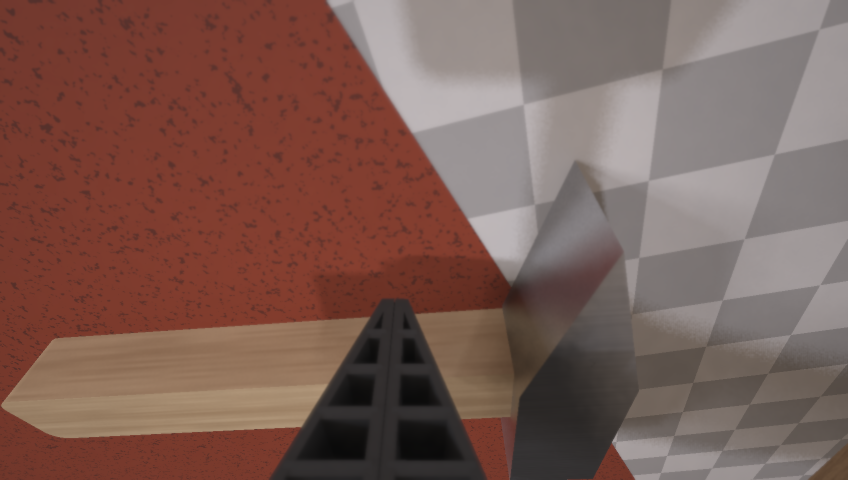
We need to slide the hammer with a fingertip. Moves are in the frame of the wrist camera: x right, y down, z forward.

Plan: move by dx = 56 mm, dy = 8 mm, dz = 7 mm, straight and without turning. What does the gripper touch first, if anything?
The hammer

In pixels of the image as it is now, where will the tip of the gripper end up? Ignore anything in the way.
(607, 338)

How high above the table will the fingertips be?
20 mm

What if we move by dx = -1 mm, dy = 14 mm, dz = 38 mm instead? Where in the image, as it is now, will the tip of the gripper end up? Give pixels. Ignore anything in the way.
(400, 334)

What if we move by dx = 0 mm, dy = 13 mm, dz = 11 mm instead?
(398, 352)

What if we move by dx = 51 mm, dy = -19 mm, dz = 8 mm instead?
(587, 240)

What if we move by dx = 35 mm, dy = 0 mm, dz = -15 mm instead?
(558, 328)
